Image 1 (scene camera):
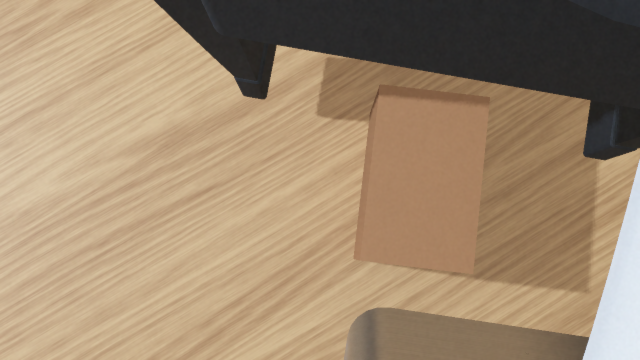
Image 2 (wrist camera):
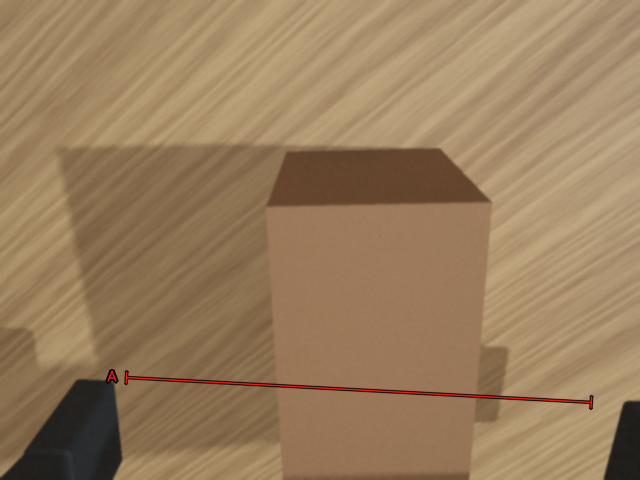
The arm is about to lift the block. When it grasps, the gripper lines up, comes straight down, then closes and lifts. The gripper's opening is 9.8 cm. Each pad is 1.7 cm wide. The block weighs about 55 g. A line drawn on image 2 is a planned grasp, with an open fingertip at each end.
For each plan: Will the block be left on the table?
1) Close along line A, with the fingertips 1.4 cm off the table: No
